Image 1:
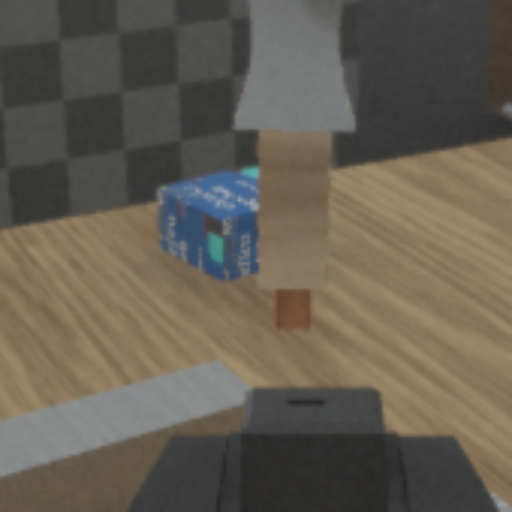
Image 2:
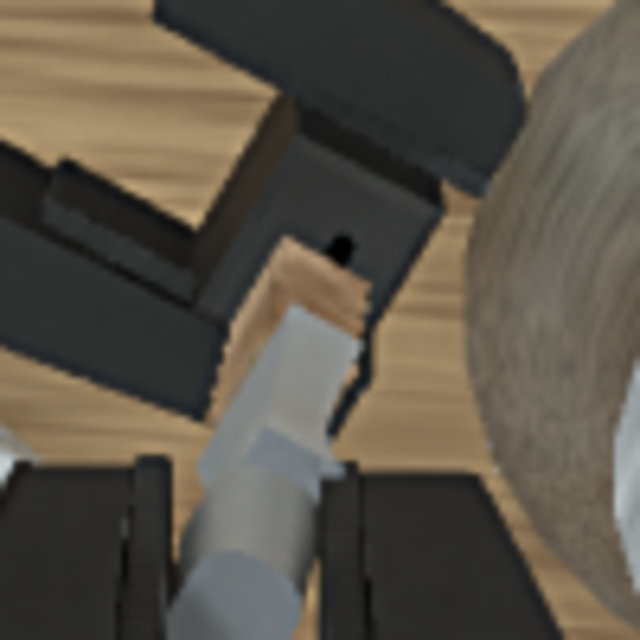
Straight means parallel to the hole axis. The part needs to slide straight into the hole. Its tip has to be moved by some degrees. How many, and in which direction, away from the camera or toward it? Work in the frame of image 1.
5 degrees, toward the camera.
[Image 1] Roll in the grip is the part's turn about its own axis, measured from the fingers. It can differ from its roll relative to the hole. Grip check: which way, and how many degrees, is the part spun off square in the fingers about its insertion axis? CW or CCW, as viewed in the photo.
CW 28°
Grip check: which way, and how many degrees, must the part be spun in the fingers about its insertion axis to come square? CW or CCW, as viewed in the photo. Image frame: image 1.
CCW 28°
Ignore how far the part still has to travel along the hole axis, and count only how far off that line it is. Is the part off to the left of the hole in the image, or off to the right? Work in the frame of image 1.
It's off to the left.
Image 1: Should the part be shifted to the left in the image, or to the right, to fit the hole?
It should be shifted to the right.
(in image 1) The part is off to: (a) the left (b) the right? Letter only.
a
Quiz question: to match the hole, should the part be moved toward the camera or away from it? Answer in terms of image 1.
Away from it
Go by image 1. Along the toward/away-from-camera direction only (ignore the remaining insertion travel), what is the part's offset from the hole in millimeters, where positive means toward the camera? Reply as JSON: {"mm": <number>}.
{"mm": 2.9}
